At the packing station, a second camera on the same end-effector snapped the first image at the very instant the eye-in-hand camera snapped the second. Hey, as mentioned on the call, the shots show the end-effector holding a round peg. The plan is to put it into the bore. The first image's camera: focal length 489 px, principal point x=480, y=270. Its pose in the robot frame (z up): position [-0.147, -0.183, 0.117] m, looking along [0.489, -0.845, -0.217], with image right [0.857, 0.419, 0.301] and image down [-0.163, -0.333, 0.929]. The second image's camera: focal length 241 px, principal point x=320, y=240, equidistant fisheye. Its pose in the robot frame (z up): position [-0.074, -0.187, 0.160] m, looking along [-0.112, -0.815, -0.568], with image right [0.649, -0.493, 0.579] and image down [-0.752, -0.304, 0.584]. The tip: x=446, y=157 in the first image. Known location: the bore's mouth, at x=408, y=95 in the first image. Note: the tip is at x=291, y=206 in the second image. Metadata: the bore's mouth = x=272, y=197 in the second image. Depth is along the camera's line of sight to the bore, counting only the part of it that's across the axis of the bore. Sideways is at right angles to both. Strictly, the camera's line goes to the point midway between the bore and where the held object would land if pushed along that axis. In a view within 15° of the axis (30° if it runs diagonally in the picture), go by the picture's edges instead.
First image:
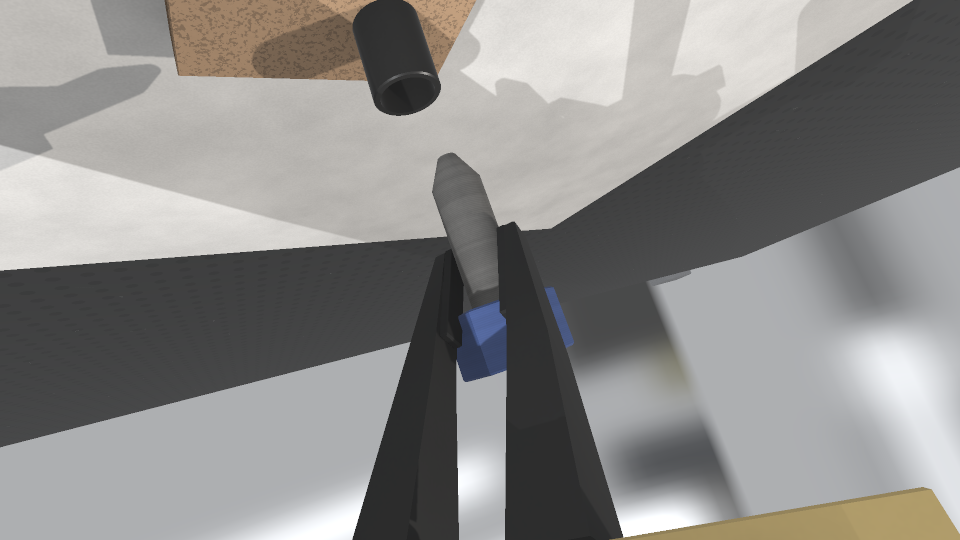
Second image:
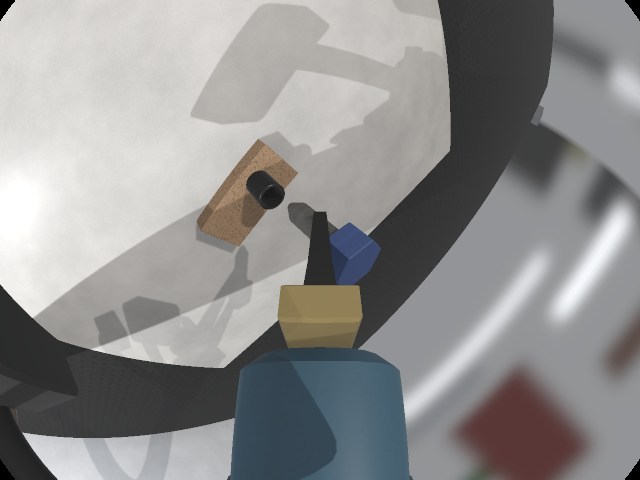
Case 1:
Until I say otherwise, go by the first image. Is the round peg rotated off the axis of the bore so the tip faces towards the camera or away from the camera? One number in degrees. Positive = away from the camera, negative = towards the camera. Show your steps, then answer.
If it were straight, the round peg would be seen about 64° from end-on
It's seen about 67° from end-on
Its back end leans 67 - 64 = 3° away from the camera, so its tip points towards the camera
So: -3
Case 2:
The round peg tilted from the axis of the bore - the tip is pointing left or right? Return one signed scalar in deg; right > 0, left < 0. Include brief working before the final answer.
Tip at x=446, y=157
30 mm back along its center line: x=483, y=262
If it were straight, that would be at x=480, y=262
The difference has a component of 3.1 px right
At about 3.94 px/mm, that's 3.1 / 3.94 = 0.8 mm
Its back end leans asin(0.8 / 30) = 2° that way, so its tip points left
So: -2
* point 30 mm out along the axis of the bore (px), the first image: x=439, y=194
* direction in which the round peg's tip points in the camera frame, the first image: [-0.33, -0.93, 0.17]
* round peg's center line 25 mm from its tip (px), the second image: x=317, y=228
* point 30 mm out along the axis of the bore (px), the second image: x=296, y=222
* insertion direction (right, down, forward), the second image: [-0.58, -0.58, 0.57]
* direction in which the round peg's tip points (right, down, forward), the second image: [-0.63, -0.56, 0.55]
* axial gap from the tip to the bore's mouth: 20.3 mm
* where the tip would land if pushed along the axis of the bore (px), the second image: x=275, y=190
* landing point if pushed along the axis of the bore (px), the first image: x=425, y=92
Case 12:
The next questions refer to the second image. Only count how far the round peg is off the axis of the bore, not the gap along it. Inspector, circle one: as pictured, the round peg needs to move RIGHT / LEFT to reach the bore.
Left
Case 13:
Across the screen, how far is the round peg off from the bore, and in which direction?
4.3 mm to the right
